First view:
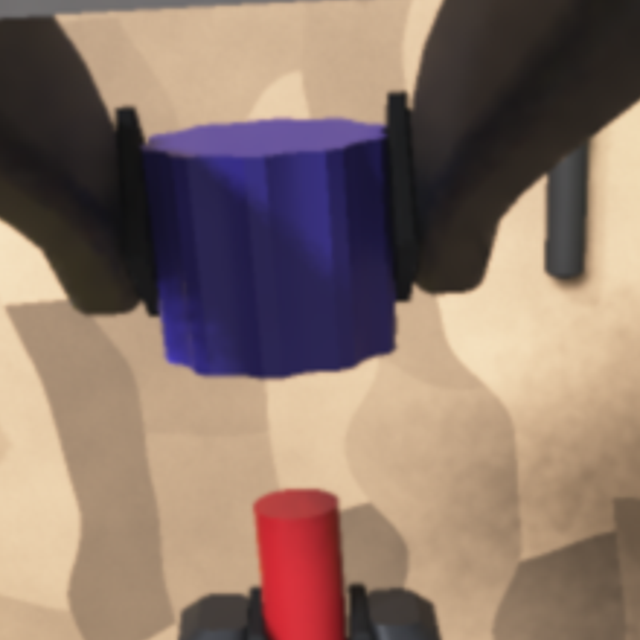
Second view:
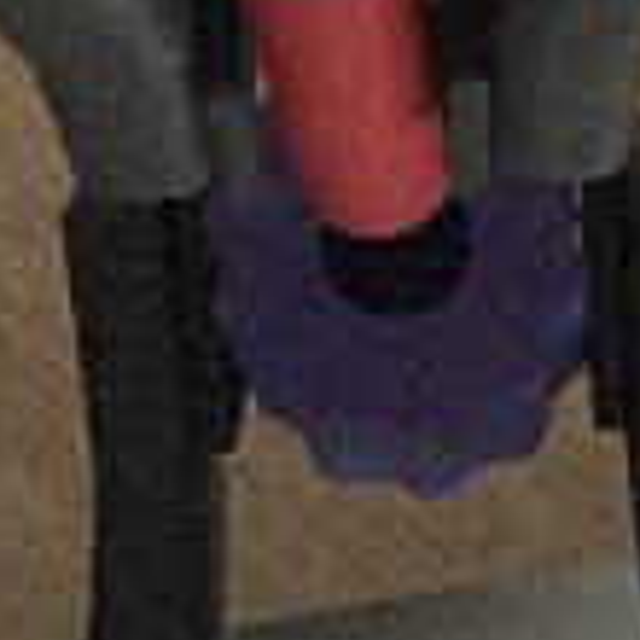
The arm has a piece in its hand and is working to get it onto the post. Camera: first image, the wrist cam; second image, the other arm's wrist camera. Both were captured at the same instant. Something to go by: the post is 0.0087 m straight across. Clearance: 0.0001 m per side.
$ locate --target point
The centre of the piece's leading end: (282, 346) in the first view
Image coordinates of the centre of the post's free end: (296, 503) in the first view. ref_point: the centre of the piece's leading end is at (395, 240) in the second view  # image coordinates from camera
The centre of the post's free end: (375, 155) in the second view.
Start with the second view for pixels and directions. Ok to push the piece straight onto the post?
Yes. It's lined up and straight, so slide it straight on.

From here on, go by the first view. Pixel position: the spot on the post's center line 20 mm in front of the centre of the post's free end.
(279, 301)

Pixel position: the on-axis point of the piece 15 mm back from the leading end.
(268, 180)

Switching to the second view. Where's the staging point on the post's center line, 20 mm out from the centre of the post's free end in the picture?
(399, 261)

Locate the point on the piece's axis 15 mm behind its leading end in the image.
(410, 309)

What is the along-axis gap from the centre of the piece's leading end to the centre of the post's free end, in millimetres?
15.8 mm

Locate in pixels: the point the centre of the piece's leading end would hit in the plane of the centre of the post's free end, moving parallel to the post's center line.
(375, 154)

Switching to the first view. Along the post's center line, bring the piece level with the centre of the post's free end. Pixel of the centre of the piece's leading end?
(295, 503)

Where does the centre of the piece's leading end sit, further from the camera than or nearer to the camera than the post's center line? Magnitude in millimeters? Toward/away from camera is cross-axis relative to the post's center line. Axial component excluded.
0.0 mm
